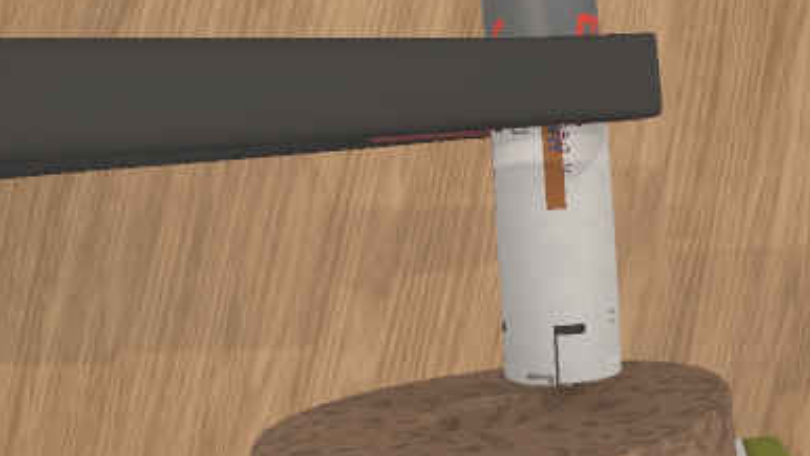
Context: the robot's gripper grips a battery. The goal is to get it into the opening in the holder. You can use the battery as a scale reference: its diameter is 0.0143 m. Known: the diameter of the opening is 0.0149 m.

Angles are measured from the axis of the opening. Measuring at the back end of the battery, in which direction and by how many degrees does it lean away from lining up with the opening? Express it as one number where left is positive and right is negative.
-4°
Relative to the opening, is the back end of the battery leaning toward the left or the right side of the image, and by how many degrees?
Toward the right side, 4 degrees
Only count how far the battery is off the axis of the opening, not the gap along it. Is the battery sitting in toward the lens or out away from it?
out
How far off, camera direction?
2.0 mm too far from the camera.
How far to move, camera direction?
2.0 mm toward the camera.
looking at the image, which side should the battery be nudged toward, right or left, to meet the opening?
left
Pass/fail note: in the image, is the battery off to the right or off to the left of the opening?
Off to the right
